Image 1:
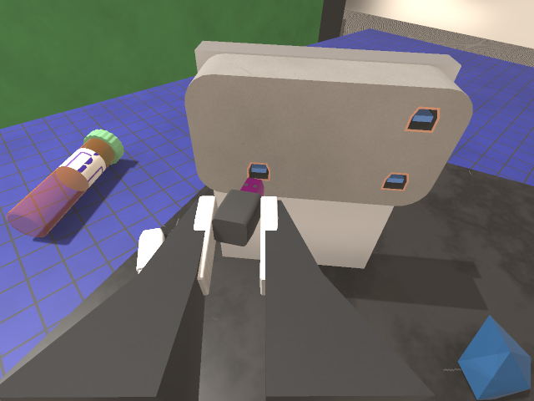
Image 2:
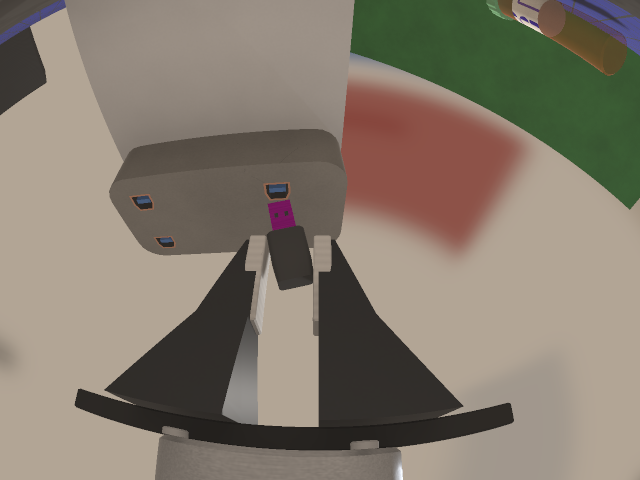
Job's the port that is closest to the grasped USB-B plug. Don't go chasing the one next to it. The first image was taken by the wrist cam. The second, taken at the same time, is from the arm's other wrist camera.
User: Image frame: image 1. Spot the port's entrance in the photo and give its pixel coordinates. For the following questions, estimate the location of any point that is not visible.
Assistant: (258, 171)
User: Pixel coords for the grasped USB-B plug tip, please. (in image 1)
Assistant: (254, 186)
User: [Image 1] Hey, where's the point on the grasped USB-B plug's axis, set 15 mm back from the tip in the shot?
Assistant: (243, 207)
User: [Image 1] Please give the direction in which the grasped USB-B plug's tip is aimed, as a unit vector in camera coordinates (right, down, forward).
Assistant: [0.24, -0.54, 0.81]
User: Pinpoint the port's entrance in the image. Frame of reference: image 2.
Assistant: (277, 191)
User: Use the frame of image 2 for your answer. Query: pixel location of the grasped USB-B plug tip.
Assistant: (279, 206)
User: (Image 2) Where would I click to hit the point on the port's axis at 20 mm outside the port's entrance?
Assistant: (277, 232)
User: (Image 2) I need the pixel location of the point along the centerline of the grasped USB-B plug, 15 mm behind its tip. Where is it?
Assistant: (287, 242)
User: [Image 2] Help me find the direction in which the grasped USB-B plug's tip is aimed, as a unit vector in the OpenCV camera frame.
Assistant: [-0.24, -0.87, 0.44]
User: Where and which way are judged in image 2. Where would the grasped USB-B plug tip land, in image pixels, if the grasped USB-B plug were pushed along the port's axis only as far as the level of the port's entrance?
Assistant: (279, 190)
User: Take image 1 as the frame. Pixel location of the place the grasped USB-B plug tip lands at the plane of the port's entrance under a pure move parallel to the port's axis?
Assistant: (256, 172)
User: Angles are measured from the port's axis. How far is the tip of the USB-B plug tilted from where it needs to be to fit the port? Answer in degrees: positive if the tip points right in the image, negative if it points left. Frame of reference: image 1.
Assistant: +10.4°
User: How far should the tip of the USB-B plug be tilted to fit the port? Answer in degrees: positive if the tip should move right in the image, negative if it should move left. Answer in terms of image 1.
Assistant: -10.4°
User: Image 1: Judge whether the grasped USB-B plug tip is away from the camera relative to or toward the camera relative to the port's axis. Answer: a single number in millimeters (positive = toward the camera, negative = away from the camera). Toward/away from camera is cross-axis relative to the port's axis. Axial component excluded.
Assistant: -0.8
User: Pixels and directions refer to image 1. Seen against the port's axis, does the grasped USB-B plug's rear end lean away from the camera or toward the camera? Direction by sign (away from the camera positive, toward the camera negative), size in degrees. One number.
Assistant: -7.9
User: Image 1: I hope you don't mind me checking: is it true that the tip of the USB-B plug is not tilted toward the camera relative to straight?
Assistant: Yes
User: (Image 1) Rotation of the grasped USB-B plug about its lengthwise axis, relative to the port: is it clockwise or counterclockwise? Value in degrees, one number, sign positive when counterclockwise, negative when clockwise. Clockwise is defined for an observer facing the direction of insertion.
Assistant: +1.0
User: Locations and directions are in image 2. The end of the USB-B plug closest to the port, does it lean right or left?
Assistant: It leans left.
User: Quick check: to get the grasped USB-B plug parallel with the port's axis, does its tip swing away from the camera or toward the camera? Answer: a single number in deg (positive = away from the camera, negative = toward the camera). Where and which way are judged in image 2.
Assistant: +8.4
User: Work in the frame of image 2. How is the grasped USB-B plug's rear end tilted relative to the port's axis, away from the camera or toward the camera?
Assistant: away
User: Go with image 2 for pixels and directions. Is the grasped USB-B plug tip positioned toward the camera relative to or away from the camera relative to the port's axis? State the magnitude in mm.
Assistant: 0.7 mm toward
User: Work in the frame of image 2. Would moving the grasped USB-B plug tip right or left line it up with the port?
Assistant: left
